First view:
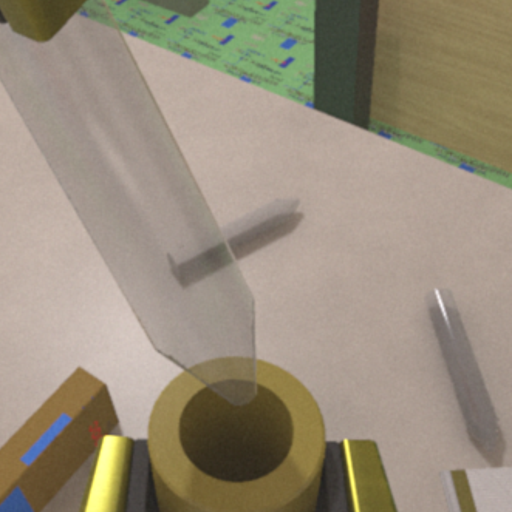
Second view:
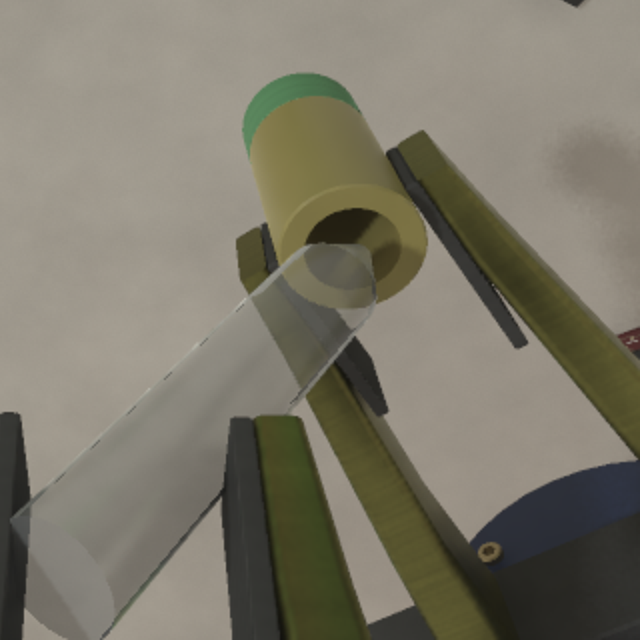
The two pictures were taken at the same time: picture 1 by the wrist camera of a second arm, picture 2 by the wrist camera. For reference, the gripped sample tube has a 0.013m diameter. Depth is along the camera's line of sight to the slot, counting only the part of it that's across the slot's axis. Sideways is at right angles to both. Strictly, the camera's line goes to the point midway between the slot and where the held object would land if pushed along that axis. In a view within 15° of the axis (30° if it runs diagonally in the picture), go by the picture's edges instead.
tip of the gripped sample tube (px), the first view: [244, 396]
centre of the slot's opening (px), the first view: [235, 428]
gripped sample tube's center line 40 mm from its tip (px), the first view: [84, 100]
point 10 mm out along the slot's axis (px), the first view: [235, 383]
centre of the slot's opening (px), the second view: [352, 249]
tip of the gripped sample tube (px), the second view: [359, 254]
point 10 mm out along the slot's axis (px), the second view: [367, 285]
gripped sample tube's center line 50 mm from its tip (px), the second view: [195, 429]
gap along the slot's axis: 4.7 mm
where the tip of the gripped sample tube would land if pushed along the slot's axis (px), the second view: [352, 238]
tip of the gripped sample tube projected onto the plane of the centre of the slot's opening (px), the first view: [244, 416]

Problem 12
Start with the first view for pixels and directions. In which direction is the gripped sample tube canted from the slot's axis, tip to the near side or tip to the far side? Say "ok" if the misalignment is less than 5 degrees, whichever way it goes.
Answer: near side

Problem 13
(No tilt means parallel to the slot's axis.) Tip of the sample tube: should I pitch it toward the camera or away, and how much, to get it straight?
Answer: Away, 22°

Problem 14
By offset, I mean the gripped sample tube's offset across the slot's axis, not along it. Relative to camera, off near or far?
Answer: Far

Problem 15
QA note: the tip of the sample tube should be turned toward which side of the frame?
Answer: Left
